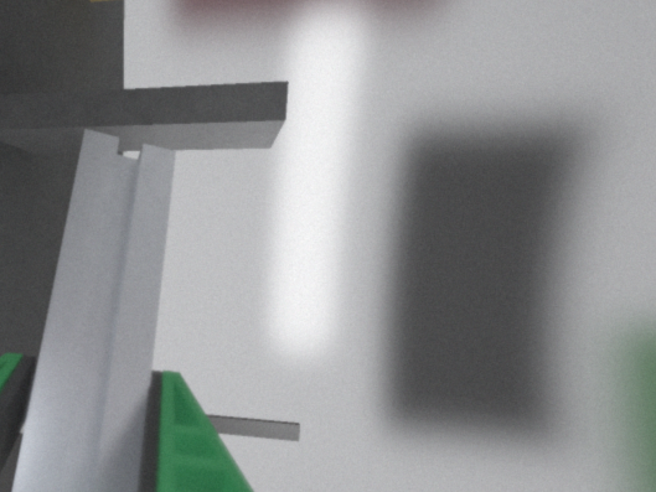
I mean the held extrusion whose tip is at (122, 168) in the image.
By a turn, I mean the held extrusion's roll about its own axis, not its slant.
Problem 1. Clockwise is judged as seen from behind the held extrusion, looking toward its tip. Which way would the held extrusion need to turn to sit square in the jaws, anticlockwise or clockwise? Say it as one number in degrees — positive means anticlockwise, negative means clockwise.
+12.3
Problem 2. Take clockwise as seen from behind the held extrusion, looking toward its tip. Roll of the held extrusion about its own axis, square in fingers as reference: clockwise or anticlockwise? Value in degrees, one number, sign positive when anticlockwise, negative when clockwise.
-12.3
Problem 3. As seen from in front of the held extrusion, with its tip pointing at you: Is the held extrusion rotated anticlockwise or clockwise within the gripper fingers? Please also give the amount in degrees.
Anticlockwise, 12.3°
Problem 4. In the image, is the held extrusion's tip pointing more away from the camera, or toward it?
Away
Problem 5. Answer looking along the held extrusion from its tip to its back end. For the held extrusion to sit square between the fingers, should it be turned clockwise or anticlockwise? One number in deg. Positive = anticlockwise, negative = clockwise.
-12.3
